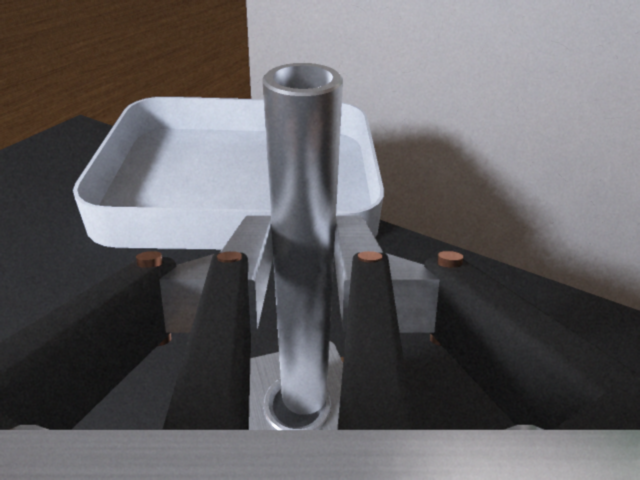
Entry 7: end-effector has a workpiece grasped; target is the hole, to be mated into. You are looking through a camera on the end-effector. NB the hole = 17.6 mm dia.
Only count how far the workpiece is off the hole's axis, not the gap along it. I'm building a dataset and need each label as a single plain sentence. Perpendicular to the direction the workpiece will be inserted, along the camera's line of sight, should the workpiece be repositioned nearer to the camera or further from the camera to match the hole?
It should be repositioned nearer to the camera.
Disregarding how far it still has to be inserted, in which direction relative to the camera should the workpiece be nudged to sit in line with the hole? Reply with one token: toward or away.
toward
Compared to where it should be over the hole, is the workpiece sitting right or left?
right
